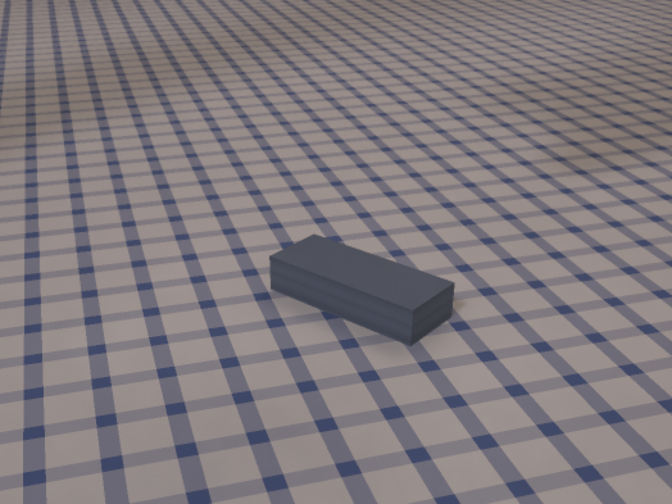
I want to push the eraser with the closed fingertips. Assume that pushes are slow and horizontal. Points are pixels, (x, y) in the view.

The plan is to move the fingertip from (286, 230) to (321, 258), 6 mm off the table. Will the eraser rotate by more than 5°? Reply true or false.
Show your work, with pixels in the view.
In the view, it goes mostly right.
The center of mass is at (358, 286).
The push's line passes through the center of mass.
Pushing right, through the center of mass, slides it with almost no turn.
Answer: false
